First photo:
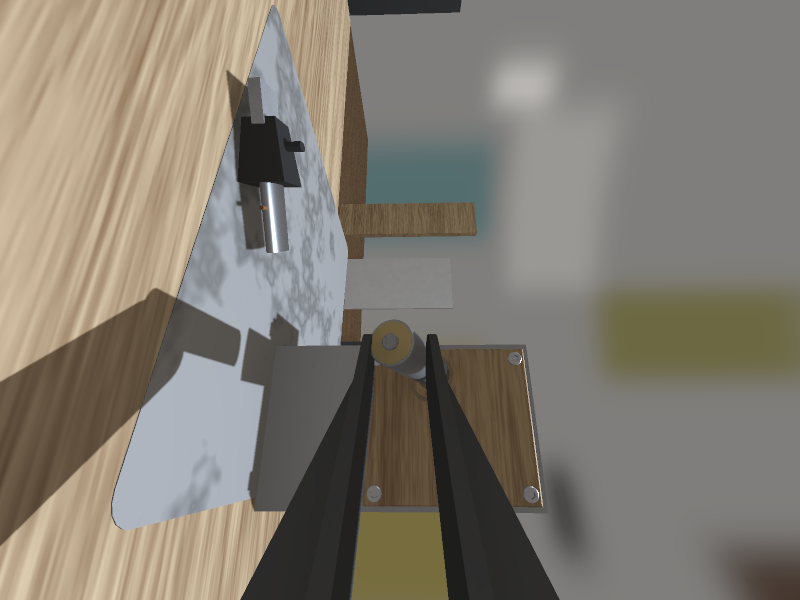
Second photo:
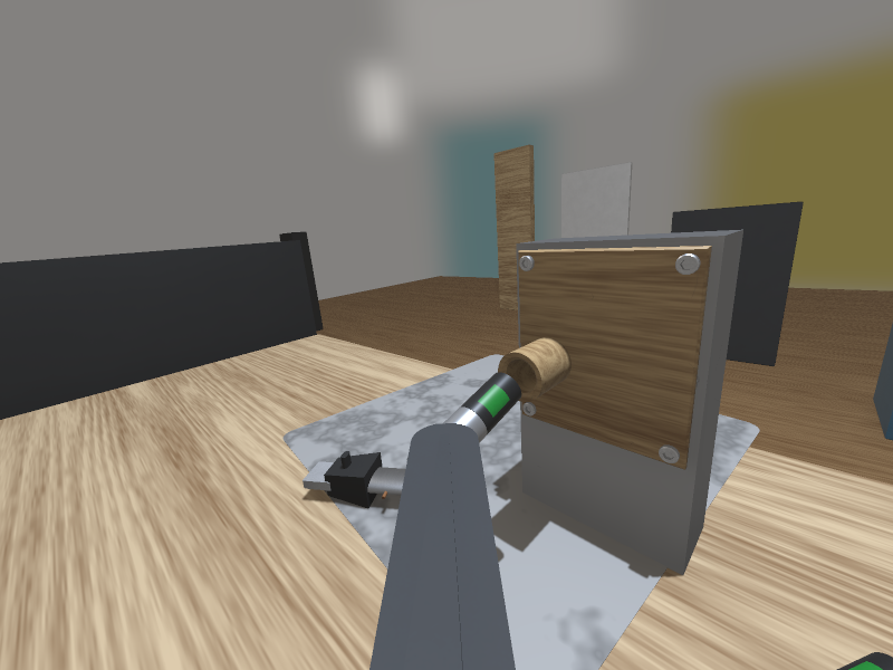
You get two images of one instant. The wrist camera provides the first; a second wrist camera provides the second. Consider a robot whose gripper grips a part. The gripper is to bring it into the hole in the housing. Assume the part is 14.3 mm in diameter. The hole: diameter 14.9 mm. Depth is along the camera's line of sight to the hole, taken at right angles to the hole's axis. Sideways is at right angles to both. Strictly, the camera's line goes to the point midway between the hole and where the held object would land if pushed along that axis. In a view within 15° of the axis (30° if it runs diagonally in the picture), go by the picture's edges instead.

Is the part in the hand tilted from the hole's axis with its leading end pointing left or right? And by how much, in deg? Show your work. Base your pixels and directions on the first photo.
Leading end at (431, 369)
50 mm back along its center line: (391, 342)
If it were straight, that would be at (441, 343)
The difference has a component of 50.6 px left
At about 3.42 px/mm, that's 50.6 / 3.42 = 14.8 mm
Its back end leans asin(14.8 / 50) = 17° that way, so its leading end points right
So: 17° right

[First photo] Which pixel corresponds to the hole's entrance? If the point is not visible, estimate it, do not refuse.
(433, 373)

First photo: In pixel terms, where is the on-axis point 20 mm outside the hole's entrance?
(436, 366)

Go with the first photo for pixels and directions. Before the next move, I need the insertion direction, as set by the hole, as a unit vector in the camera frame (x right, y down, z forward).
[0.03, 0.35, 0.94]

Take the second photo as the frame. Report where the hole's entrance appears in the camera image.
(518, 377)

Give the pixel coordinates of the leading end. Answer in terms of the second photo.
(507, 386)

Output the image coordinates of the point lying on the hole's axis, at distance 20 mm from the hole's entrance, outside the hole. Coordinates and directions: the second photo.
(488, 394)

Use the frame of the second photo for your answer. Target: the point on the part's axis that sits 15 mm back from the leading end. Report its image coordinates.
(484, 409)

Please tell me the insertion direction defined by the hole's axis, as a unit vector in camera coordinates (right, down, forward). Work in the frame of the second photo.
[0.71, -0.24, 0.66]

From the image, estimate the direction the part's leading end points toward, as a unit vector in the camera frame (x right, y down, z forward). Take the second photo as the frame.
[0.67, -0.51, 0.54]

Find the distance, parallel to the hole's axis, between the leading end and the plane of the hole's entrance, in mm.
7.2 mm

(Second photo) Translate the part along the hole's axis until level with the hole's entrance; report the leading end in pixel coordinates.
(517, 380)

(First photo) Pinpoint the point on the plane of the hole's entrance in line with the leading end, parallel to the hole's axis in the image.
(430, 371)
